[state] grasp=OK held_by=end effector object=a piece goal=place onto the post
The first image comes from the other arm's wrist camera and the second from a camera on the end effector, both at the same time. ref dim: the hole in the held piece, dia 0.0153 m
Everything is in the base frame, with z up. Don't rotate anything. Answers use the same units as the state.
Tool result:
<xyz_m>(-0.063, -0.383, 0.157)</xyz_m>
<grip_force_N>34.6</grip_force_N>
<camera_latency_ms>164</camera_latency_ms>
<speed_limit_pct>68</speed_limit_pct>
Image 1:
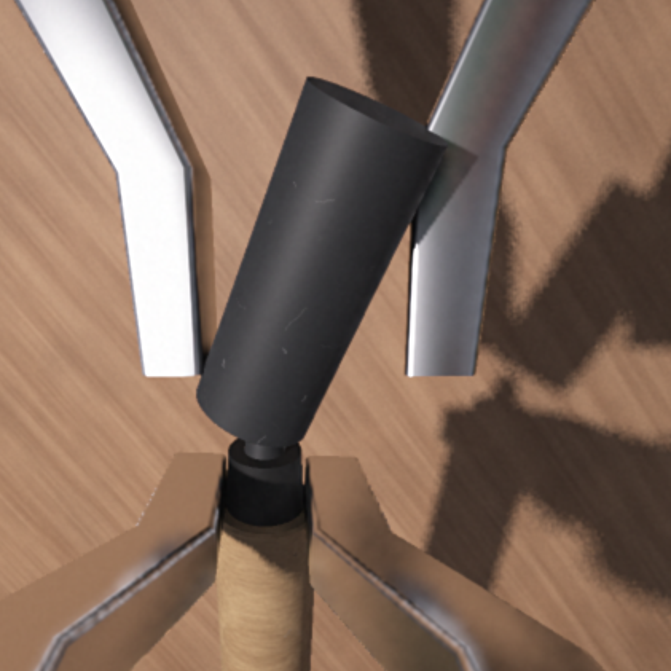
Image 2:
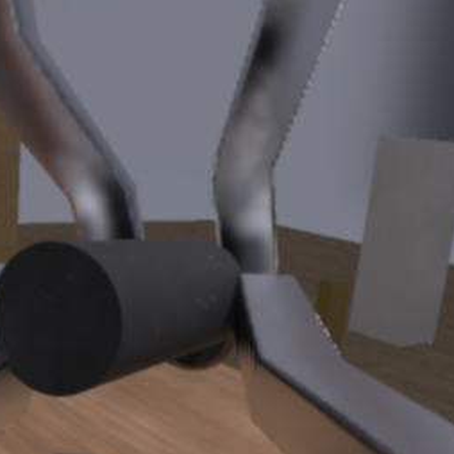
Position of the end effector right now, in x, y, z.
(-0.063, -0.383, 0.157)
